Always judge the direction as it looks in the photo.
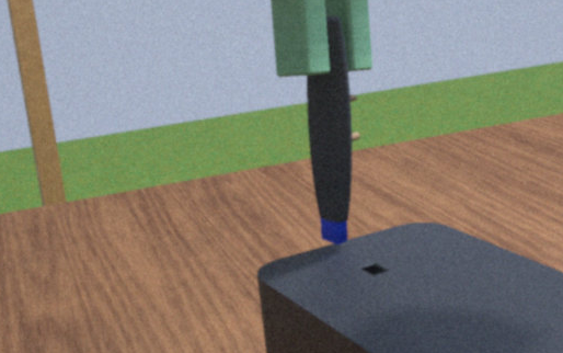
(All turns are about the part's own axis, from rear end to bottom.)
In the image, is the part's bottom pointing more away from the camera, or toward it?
Away
